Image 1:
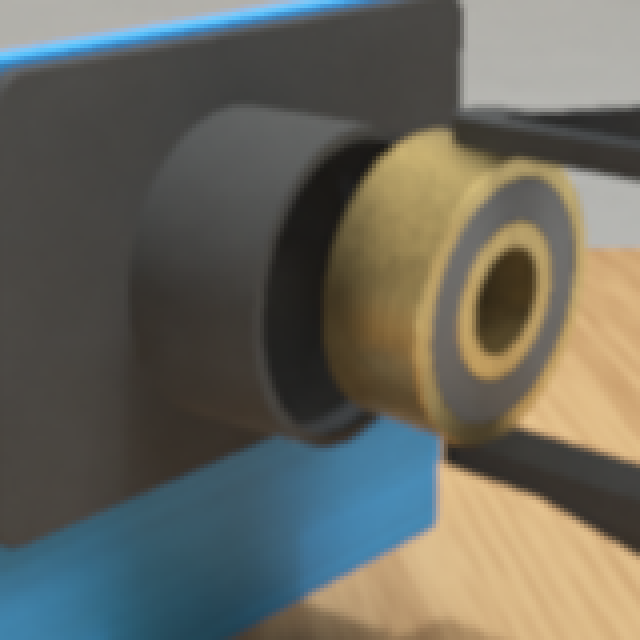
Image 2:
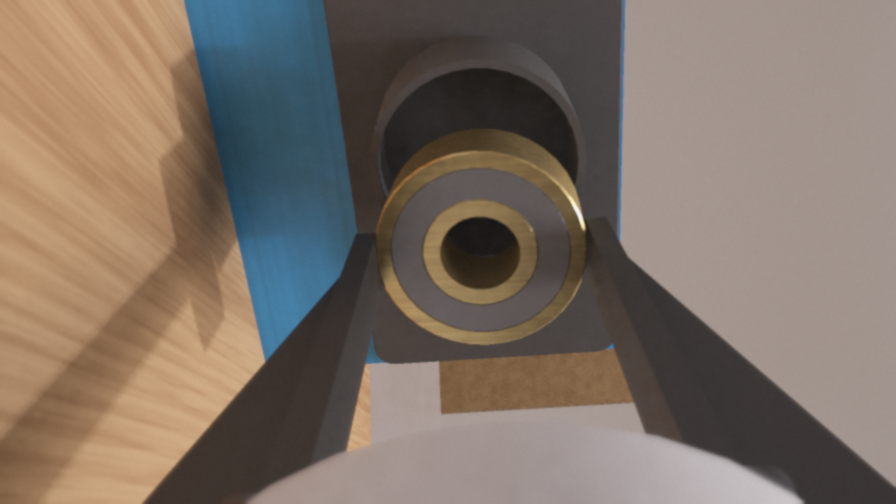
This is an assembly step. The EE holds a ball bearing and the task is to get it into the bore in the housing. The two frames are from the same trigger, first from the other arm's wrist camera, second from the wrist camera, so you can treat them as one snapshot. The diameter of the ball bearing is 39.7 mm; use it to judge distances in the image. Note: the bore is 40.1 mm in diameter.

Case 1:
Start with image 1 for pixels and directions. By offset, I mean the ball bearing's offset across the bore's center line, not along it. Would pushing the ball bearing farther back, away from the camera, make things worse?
Yes
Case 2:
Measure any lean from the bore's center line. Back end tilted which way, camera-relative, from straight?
Toward the camera.
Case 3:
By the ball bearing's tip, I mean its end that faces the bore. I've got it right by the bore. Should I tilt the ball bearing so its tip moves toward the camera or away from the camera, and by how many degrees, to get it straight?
Tip toward the camera, 2°
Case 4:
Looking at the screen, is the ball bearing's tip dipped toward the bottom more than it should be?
No
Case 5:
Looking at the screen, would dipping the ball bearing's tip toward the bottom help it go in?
Yes
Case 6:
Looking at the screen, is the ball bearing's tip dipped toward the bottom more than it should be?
No
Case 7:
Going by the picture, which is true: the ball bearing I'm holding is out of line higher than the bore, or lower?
higher
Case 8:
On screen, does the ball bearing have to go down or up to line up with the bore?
Down
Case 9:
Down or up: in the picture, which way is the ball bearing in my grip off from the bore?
up
